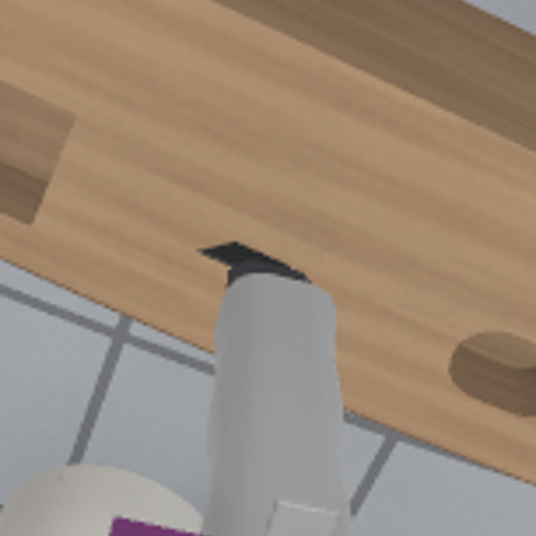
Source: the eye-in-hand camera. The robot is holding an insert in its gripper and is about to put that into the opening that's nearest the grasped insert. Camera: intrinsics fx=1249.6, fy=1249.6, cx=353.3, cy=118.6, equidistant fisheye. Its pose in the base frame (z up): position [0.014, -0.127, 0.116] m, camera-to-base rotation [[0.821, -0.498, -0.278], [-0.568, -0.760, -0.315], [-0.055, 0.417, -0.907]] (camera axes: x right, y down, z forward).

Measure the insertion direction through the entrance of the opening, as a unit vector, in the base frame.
[0.00, 0.00, -1.00]
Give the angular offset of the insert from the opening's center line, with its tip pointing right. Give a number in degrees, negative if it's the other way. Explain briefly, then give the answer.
Tip at (274,272)
20 mm back along its center line: (274,433)
If it were straight, that would be at (240,437)
The difference has a component of 32.1 px right
At about 15.91 px/mm, that's 32.1 / 15.91 = 2.0 mm
Its rear end leans asin(2.0 / 20) = 6° that way, so its tip points left
Final answer: -6
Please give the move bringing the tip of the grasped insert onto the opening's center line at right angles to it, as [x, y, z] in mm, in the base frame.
[-3.0, -0.7, 0.0]
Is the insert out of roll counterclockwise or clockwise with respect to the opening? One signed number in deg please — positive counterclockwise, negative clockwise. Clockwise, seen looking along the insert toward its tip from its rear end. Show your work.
Across its tip, its midline runs from (232,262) to (317,282)
Matched to the opening, that would run from (234,256) to (314,287)
So it's rolled about 9° counterclockwise
Final answer: +9
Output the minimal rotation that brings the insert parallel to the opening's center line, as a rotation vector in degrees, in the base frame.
[-3, -6, 0]
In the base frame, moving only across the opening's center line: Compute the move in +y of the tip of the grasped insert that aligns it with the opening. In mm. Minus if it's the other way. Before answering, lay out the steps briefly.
Move right ≈ -1.5 mm, along [0.68, -0.73, 0.00]
Move away from the camera ≈ 2.7 mm, along [-0.73, -0.68, 0.00]
y: -1.5 × -0.73 + 2.7 × -0.68 = -0.7 mm
Final answer: -0.7
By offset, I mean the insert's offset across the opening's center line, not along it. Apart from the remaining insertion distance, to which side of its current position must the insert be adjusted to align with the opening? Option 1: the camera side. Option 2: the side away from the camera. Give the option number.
2
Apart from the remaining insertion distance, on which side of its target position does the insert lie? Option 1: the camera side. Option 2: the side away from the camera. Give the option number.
1
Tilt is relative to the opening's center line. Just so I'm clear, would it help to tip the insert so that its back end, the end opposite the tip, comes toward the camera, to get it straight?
No
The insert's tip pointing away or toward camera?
away
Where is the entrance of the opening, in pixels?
(256,264)
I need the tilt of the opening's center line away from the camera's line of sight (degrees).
32°
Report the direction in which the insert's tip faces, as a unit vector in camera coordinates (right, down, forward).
[-0.05, -0.40, 0.92]
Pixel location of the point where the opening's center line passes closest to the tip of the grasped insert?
(249,296)
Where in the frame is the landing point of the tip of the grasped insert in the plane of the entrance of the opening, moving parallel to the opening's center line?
(281,241)
